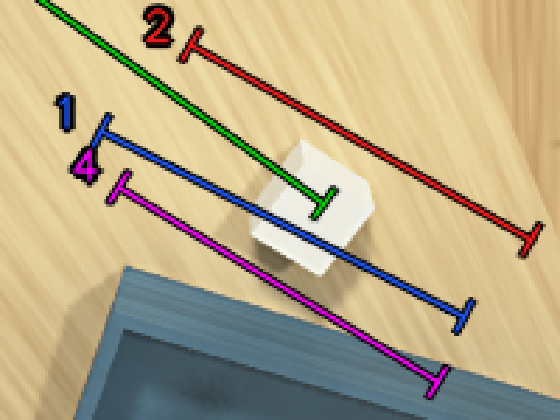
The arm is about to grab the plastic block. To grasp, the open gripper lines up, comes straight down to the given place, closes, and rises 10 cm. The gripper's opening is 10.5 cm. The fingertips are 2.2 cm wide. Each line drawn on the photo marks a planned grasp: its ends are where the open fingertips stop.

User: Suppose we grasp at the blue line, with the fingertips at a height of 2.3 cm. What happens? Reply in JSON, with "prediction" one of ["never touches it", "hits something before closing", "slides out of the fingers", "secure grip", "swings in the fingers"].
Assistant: {"prediction": "never touches it"}
